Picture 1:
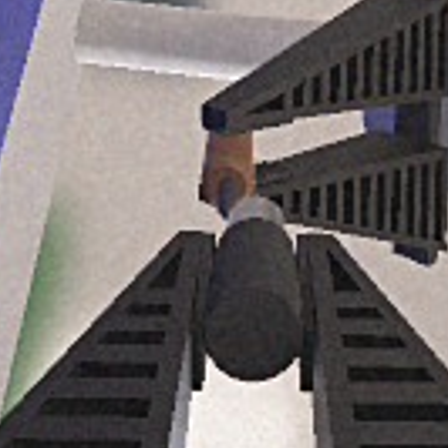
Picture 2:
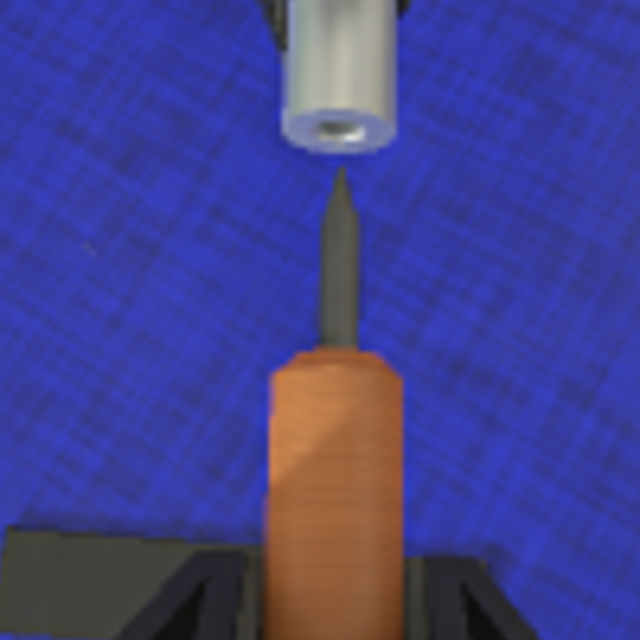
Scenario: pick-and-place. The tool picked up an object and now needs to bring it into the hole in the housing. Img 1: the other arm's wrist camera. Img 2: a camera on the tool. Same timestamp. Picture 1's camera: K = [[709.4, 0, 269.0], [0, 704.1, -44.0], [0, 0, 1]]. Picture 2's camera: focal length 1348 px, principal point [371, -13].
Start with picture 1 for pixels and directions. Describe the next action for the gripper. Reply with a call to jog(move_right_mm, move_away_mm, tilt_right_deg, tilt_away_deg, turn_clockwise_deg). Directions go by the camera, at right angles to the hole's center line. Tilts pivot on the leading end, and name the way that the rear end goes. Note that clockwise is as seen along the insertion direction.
jog(6.1, 0.0, 2, 1, 0)
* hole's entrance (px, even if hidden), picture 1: [255, 224]
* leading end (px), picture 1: [225, 219]
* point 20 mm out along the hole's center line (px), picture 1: [256, 191]
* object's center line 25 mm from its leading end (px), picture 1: [227, 178]
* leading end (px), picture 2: [341, 168]
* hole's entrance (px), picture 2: [338, 131]
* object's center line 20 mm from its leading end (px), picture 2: [337, 360]
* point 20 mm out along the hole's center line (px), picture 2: [332, 327]
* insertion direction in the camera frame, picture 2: [0.02, -0.88, 0.48]
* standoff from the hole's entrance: 0.2 cm
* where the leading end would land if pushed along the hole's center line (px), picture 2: [341, 154]
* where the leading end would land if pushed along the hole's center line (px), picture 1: [225, 222]

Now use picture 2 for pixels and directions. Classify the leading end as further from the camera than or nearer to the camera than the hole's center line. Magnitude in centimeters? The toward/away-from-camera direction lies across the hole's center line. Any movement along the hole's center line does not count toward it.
further, 0.6 cm
